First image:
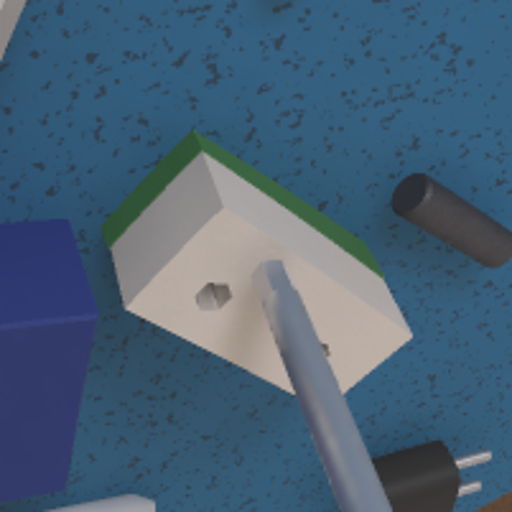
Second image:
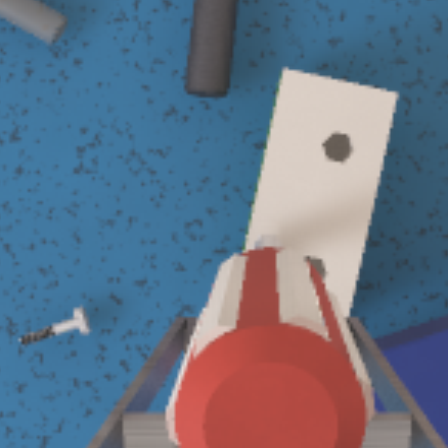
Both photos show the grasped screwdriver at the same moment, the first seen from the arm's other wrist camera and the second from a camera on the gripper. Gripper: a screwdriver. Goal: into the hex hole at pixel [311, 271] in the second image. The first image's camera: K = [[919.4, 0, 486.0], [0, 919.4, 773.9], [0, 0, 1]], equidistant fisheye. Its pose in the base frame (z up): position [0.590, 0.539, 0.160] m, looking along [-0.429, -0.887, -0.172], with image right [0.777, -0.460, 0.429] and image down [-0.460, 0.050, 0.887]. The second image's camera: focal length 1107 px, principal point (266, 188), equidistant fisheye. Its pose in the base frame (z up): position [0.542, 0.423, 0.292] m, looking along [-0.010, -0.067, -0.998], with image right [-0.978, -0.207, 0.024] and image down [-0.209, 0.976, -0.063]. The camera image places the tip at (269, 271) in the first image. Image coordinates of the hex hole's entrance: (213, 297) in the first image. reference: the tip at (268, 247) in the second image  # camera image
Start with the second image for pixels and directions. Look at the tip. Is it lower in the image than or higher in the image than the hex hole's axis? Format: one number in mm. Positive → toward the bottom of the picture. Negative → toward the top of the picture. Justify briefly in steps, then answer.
Tip at (268, 247), hex hole at (311, 271)
Gap along the axis ≈ 1.8 mm
Pushed straight in, it lands at (268, 246)
Its miss has a component of 25.0 px toward the top of the picture
Scale that way ≈ 4.18 px/mm
Offset = 25.0 / 4.18 = 6.0 mm
Answer: -6.0
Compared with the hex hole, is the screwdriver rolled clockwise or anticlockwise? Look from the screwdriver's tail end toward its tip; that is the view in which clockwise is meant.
Anticlockwise
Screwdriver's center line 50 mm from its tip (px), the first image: (344, 456)
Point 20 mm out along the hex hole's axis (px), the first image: (236, 362)
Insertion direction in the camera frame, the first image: [-0.37, -0.89, 0.27]
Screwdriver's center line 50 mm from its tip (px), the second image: (268, 276)
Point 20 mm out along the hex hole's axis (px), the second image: (315, 282)
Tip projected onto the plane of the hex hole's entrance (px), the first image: (267, 266)
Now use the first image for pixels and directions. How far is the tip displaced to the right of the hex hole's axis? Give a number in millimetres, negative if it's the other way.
+11.5
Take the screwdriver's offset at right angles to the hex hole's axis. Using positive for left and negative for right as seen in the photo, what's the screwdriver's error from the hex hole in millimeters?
-11.5 mm
